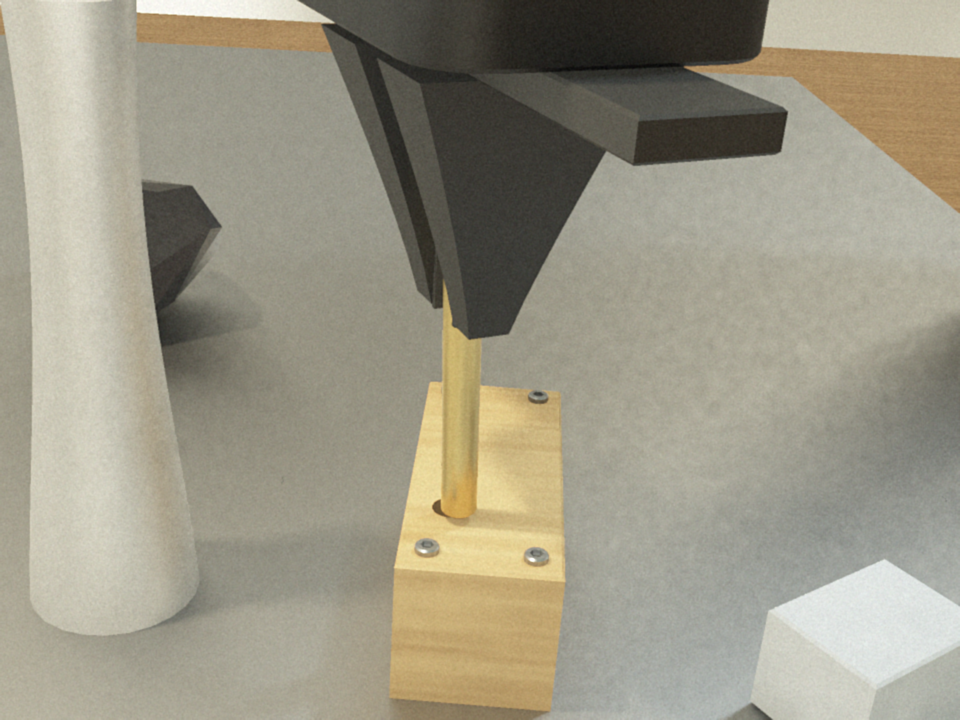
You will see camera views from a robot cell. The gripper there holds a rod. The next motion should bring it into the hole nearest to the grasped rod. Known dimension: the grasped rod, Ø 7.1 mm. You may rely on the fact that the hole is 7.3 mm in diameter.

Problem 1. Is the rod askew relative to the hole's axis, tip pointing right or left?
Right
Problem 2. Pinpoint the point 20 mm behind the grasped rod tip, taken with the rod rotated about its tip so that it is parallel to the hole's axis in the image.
(464, 420)
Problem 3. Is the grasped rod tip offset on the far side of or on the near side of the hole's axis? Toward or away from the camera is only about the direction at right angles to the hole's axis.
Near side
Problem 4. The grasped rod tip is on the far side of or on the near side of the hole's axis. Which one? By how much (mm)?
3 mm to the near side
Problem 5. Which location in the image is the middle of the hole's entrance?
(450, 507)
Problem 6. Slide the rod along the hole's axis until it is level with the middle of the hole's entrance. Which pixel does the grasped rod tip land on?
(458, 516)
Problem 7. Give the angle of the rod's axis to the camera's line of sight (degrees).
53
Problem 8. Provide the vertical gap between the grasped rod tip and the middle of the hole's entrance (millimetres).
2
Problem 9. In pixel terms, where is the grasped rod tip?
(458, 509)
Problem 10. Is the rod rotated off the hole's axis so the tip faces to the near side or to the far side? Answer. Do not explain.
Far side
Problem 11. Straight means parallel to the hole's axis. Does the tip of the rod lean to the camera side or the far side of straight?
It leans to the far side, by 5°.
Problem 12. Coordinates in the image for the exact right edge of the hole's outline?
(468, 508)
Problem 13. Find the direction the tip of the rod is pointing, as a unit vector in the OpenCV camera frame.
[-0.02, 0.86, 0.51]
